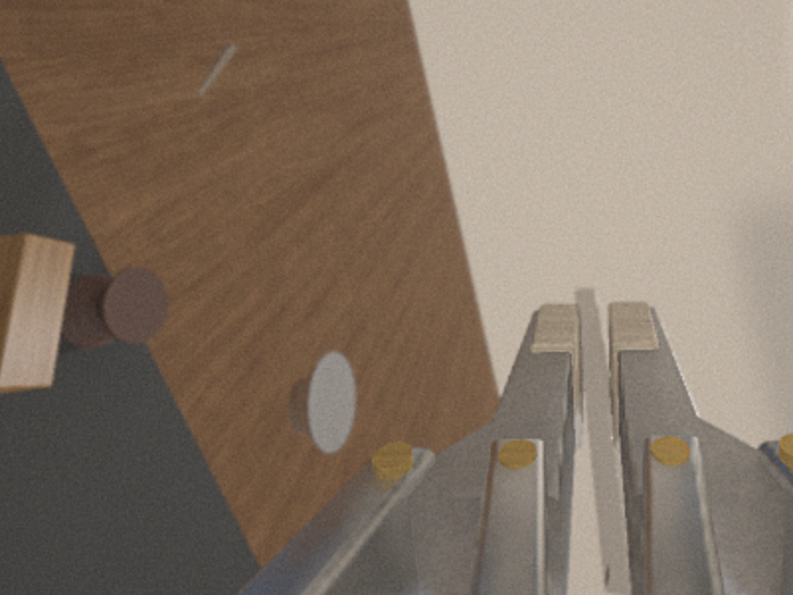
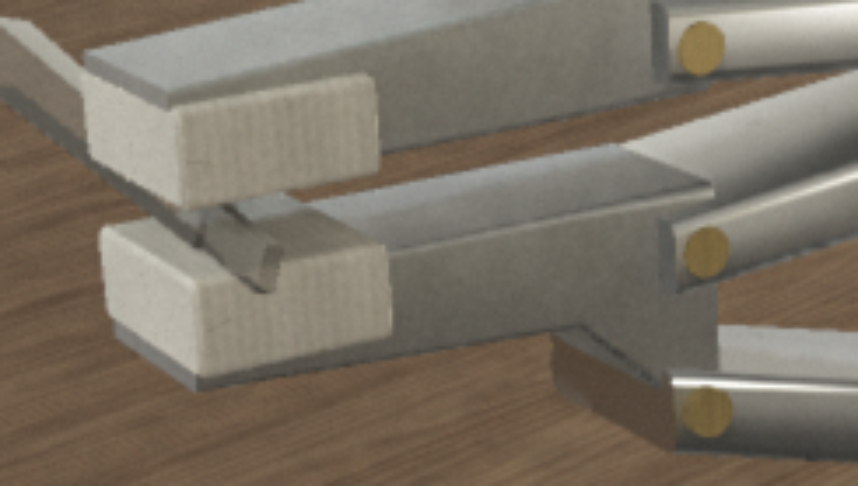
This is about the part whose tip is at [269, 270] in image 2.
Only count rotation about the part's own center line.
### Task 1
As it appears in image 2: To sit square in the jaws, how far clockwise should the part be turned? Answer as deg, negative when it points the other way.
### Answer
-17
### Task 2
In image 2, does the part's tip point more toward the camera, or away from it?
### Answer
Toward
